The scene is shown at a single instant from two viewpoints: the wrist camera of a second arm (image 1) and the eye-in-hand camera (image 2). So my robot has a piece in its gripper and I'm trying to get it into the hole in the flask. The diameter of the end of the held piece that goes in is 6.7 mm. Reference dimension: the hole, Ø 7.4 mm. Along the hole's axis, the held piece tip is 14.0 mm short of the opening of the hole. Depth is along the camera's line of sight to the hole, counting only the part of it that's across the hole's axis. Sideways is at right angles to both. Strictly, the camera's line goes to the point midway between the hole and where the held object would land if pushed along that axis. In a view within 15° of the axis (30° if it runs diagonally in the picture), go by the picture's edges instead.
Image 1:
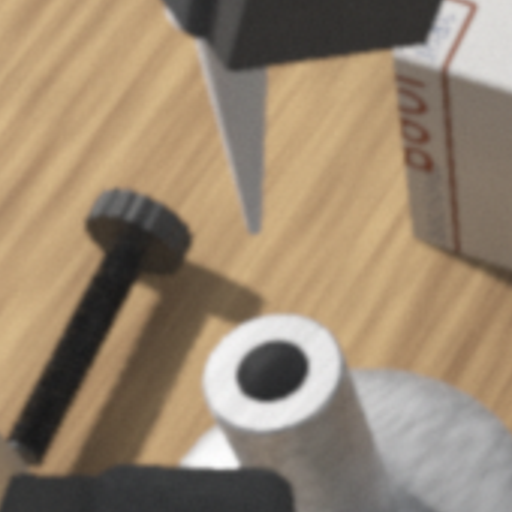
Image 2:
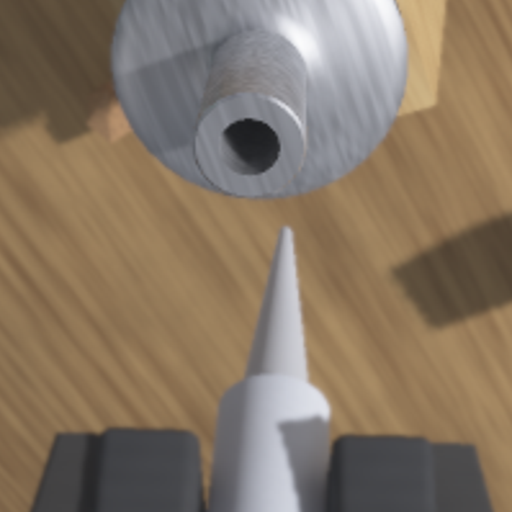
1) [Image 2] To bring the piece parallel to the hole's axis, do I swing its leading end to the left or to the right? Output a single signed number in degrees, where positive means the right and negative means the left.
-1

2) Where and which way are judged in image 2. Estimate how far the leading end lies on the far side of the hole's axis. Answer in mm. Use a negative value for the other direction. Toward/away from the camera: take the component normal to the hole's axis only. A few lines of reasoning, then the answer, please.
Image 2: leading end at (285,231), hole at (249,147)
Image 1: leading end at (254,229), hole at (272,371)
Let g be the gap along the axis, d the offset away from image 2's camera, and s the offset to the right in image 2
s ≈ 4.9 mm
In image 2 it looks 8.7 mm out along the axis: 0.38 g + 0.92 d - 0.05 s = 8.7
In image 1 it looks 12.6 mm out along the axis: 0.6 g + 0.07 d + 0.8 s = 12.6
Solving: g = 14.0 mm, d = 3.9 mm
So: +3.9

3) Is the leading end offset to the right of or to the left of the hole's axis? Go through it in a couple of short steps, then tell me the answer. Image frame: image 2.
Leading end at (285,231), hole at (249,147)
Gap along the axis ≈ 14.0 mm
Pushed straight in, it lands at (287,180)
Its miss has a component of 40.3 px to the right
Scale that way ≈ 8.3 px/mm
Offset = 40.3 / 8.3 = 4.9 mm
So: right

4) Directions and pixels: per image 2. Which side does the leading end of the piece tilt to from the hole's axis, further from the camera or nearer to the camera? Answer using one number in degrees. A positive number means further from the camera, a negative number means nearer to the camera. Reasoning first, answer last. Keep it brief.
Leading end at (285,231)
30 mm back along its center line: (272,432)
If it were straight, that would be at (280,388)
The difference has a component of 47.4 px further from the camera
At about 9.22 px/mm, that's 47.4 / 9.22 = 5.1 mm
Its rear end leans asin(5.1 / 30) = 10° that way, so its leading end points nearer to the camera
So: -10
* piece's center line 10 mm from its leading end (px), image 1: (246,153)
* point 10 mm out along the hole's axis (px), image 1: (247,310)
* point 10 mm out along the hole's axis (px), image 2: (245,181)
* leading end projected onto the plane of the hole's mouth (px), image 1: (289,317)
